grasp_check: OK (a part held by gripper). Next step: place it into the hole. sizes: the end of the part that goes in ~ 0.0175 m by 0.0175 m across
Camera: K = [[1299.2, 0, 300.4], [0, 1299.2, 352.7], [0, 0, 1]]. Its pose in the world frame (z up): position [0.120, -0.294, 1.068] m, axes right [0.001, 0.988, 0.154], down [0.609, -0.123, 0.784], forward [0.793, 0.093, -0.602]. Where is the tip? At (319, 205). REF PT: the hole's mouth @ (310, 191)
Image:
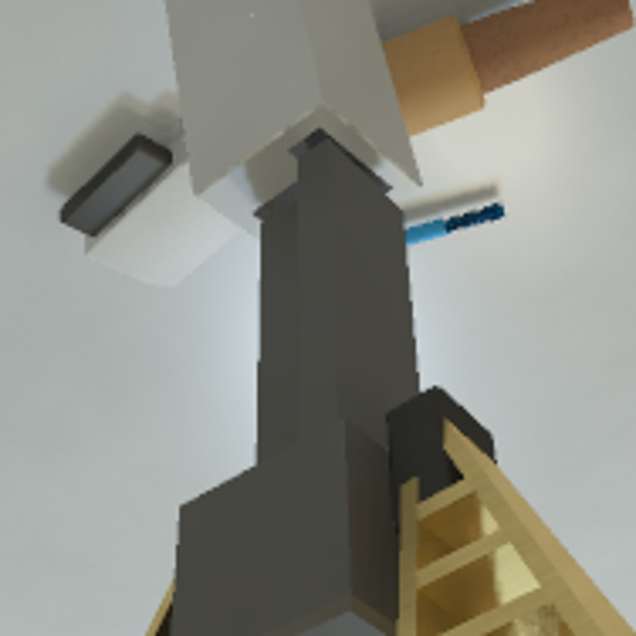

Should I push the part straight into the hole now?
No. Tilt the part's back end 7 degrees right and 7 degrees away from the camera, pivoting on its tip. Move the part 0.0008 m left. Then slide it straight in.

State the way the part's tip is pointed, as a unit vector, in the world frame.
[0.10, 0.15, -0.98]

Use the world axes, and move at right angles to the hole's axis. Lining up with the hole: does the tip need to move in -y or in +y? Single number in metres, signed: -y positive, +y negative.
0.0009

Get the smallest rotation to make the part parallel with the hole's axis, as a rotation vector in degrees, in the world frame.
[-8, 6, 0]

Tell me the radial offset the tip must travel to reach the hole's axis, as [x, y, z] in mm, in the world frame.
[-0.3, -0.9, 0.0]
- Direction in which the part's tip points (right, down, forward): [-0.01, -0.73, 0.69]
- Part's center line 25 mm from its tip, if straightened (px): (349, 338)
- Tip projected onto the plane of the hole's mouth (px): (316, 192)
